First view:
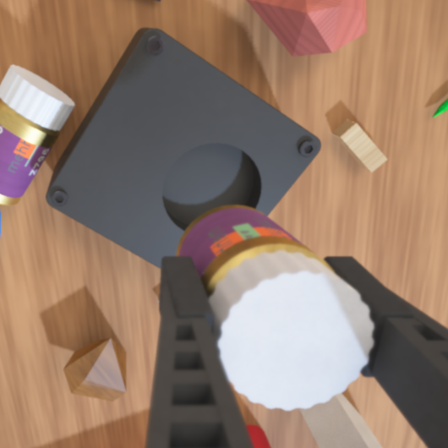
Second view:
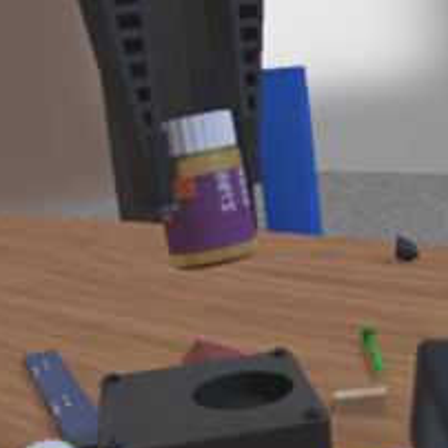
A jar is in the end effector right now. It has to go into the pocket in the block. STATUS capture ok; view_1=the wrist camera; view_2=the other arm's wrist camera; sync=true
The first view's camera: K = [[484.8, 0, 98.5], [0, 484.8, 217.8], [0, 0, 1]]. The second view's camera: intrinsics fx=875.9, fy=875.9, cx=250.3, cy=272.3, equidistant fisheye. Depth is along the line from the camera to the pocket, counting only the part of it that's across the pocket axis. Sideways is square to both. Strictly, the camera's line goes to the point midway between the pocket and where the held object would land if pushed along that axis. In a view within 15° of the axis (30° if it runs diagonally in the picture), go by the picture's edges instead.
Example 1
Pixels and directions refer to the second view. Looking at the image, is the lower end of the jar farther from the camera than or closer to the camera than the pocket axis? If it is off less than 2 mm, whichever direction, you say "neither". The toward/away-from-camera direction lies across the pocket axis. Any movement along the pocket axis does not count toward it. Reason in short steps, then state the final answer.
The second view: leading end at [216, 260], pocket at [242, 389]
The first view: leading end at [228, 254], pocket at [211, 191]
Let g be the gap along the axis, d the offset away from the second view's camera, and s the offset to the right in the second view
s ≈ -3.9 mm
In the second view it looks 47.1 mm out along the axis: 0.93 g + 0.37 d = 47.1
In the first view it looks -6.3 mm across the axis (right is positive): 0.95 d + 0.3 s = -6.3
Solving: g = 52.8 mm, d = -5.4 mm
So: closer
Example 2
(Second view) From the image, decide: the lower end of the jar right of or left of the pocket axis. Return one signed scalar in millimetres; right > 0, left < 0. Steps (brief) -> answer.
Leading end at [216, 260], pocket at [242, 389]
Gap along the axis ≈ 52.9 mm
Pushed straight in, it lands at [233, 396]
Its miss has a component of 10.1 px left
Scale that way ≈ 2.63 px/mm
Offset = 10.1 / 2.63 = 3.8 mm
So: -3.8
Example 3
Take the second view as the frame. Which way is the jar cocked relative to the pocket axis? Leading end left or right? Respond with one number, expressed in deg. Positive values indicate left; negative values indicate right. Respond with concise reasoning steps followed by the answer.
Leading end at [216, 260]
50 mm back along its center line: [188, 124]
If it were straight, that would be at [199, 123]
The difference has a component of 10.4 px left
At about 2.83 px/mm, that's 10.4 / 2.83 = 3.7 mm
Its tail end leans asin(3.7 / 50) = 4° that way, so its leading end points right
So: -4
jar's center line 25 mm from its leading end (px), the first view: [253, 288]
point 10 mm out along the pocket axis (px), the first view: [217, 200]
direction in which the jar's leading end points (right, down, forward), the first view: [0.00, -0.26, 0.97]
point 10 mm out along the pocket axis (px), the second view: [239, 365]
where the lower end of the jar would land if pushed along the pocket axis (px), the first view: [195, 196]
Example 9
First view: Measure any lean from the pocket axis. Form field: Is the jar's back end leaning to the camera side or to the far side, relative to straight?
The back end leans 6° to the camera side.
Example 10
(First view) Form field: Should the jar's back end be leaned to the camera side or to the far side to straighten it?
The back end should be leaned 6° to the far side.
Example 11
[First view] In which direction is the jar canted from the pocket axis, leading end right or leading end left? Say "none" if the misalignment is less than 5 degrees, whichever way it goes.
none
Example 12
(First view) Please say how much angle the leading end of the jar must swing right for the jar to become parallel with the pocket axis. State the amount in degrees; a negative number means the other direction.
+4
